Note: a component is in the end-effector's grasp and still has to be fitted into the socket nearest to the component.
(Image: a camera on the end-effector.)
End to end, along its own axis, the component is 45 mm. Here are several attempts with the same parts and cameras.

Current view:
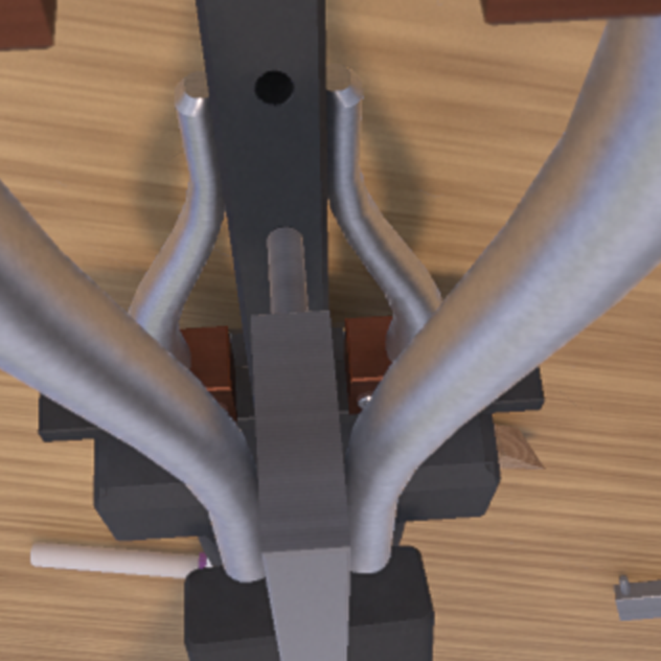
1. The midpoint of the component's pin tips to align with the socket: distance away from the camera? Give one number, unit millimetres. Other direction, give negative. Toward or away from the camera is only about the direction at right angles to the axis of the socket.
0
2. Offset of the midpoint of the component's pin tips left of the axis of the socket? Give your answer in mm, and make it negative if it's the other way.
0
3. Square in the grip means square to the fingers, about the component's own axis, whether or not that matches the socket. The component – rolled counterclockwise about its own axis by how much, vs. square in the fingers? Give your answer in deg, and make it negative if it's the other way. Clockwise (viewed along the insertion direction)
0.0

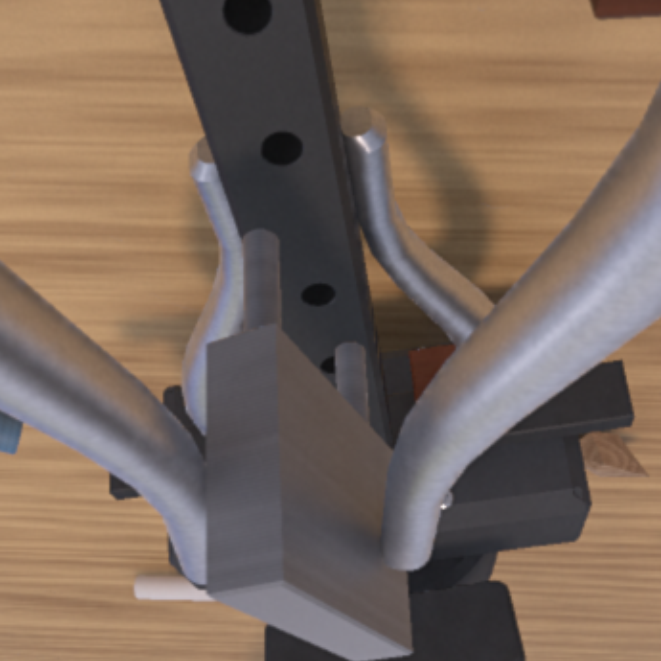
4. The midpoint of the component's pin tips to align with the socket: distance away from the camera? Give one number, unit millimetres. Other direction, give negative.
0
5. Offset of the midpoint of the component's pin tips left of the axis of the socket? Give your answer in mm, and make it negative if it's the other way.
0
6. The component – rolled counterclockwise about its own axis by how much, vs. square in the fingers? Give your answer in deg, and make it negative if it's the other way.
24.3

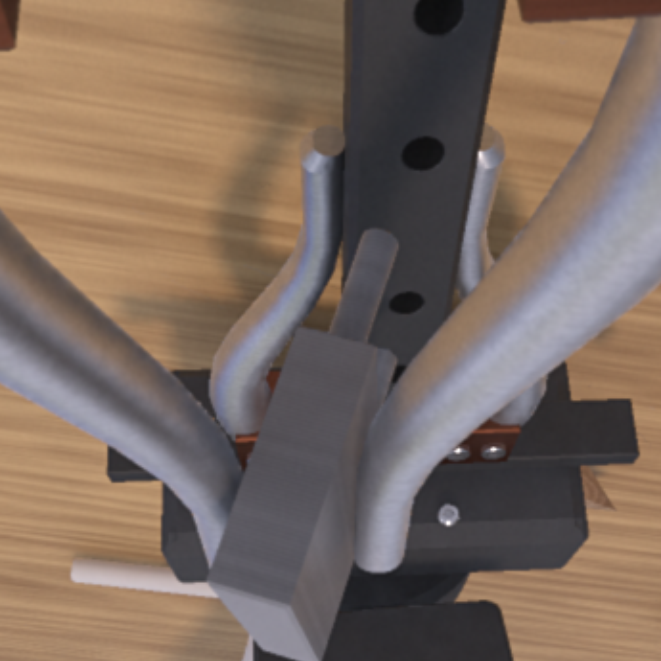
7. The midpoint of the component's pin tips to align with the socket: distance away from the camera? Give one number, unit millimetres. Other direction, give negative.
2
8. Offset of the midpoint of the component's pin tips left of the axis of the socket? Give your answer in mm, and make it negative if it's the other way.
5
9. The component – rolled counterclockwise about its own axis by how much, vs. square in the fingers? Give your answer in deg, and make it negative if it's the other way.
4.5

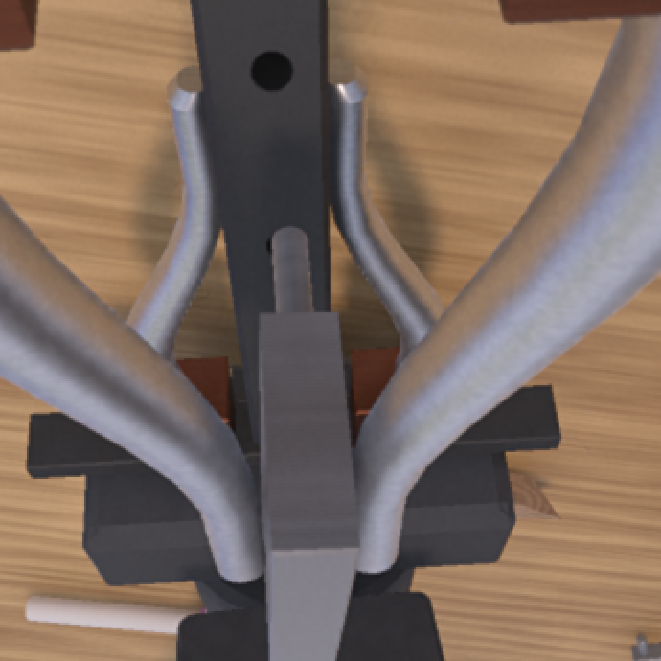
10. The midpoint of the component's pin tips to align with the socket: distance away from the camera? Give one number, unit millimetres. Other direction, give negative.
-9
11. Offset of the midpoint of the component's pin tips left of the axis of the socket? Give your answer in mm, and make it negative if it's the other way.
0
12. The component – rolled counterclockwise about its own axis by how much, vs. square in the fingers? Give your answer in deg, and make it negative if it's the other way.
-4.0

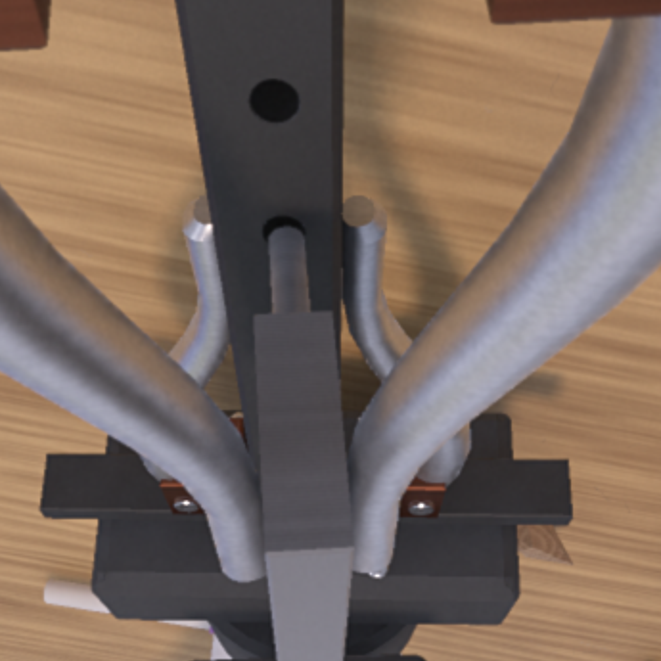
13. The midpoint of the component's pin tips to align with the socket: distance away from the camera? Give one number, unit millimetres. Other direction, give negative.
0
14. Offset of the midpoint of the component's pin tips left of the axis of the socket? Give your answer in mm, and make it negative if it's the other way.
0
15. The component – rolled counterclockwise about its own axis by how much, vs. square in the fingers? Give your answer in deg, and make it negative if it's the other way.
-1.3

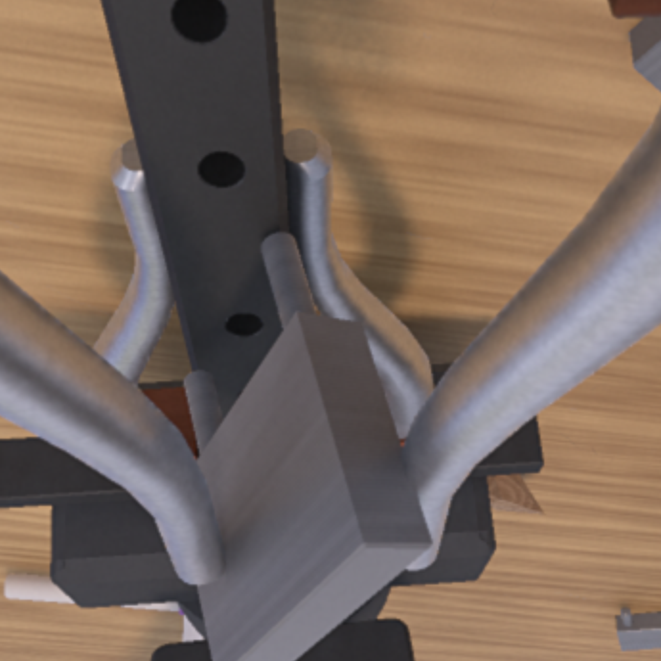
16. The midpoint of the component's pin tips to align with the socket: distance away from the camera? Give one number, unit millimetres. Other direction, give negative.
-9
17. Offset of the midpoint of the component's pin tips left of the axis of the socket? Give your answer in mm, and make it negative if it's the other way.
0
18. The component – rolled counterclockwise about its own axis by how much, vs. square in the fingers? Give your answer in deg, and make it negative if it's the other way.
-29.4

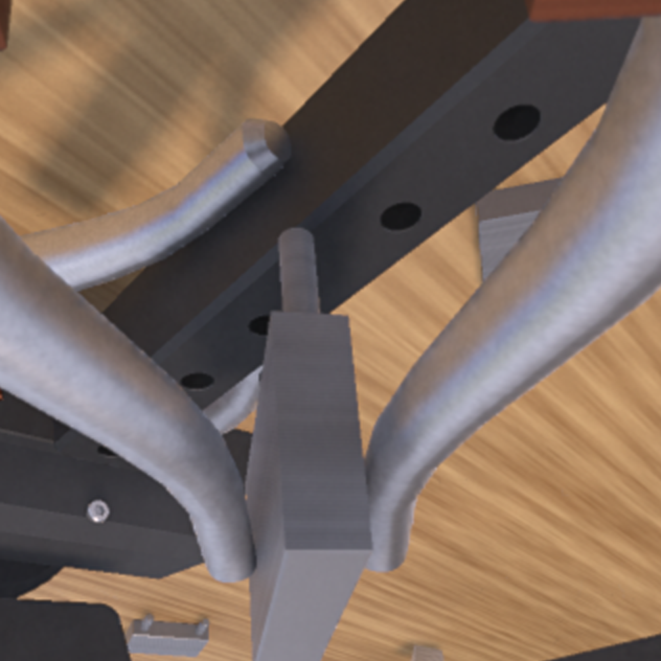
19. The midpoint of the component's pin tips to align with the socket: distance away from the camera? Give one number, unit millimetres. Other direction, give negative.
-3
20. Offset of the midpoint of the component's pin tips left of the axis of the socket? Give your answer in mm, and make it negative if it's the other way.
7
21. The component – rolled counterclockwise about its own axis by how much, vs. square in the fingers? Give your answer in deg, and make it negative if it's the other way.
-9.5

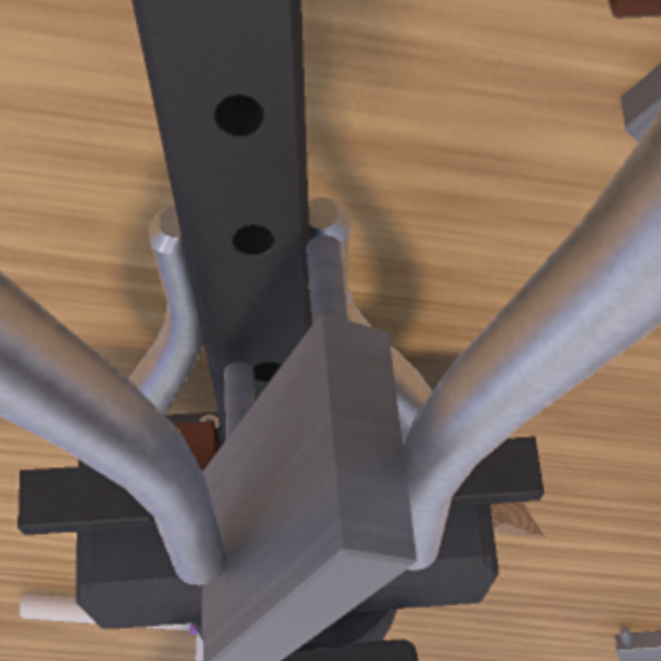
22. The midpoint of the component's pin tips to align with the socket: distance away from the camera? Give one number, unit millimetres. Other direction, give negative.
2
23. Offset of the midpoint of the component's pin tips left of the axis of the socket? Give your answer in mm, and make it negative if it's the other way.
-2
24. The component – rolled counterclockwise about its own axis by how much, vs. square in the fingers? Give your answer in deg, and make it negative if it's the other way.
-28.3
